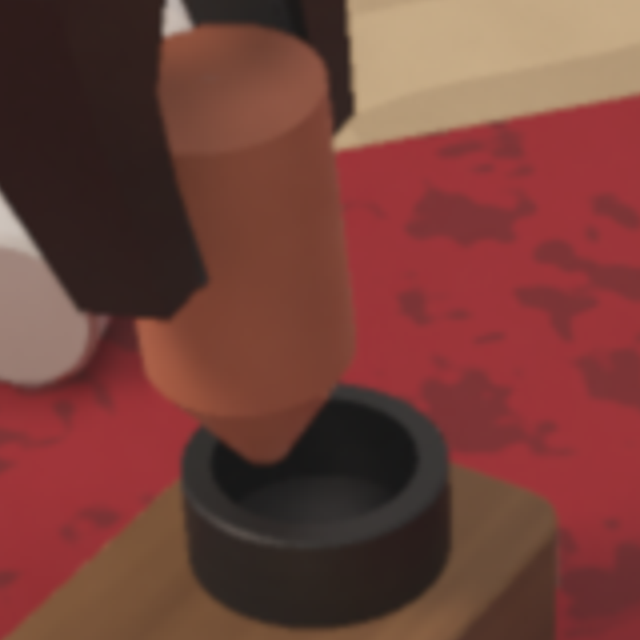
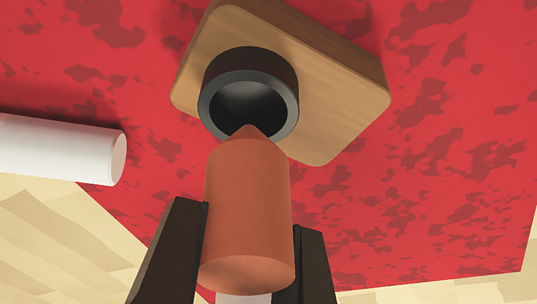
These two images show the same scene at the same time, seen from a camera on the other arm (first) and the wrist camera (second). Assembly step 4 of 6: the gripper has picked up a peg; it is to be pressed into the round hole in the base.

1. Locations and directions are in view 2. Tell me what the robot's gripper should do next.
Swing the peg's back end 3 degrees left and 3 degrees to the near side, pivoting on its tip. Move the peg 1 mm left and 5 mm to the near side. Then push it straight in.

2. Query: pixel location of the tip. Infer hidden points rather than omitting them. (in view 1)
[265, 448]

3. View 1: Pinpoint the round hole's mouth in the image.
[314, 459]

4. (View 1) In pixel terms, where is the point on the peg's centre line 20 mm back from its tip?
[243, 299]

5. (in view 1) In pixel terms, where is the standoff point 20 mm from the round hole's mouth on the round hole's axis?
[305, 305]

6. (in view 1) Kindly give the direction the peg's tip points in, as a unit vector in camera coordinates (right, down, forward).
[0.06, 0.67, 0.74]

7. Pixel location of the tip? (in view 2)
[248, 129]

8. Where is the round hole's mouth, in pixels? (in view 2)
[248, 113]

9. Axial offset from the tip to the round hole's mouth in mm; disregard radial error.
1 mm

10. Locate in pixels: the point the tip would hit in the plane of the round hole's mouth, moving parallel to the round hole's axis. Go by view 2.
[249, 126]

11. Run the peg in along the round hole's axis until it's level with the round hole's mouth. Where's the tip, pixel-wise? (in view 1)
[266, 459]

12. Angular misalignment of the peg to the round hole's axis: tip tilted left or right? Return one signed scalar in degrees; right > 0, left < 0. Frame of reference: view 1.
+3
